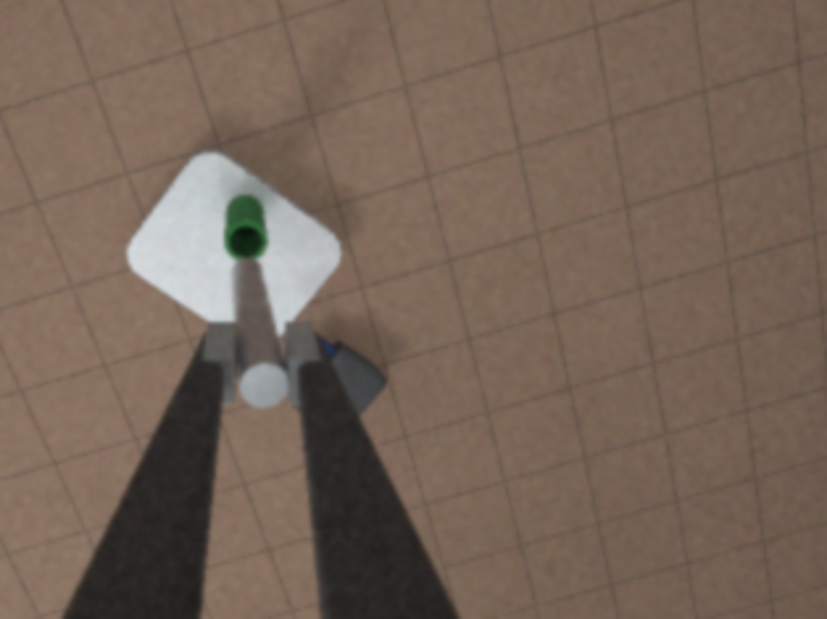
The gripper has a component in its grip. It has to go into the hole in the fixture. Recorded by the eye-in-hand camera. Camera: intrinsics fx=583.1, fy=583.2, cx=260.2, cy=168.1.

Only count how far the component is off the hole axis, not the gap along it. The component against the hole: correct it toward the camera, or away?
toward the camera
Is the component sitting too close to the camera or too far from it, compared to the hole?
Too far
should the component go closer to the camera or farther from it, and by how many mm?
closer to the camera, 2.9 mm
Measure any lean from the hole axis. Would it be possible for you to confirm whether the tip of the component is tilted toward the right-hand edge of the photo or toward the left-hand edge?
It is tilted toward the left-hand edge.
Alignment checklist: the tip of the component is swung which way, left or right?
left
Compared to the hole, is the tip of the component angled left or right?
Left.
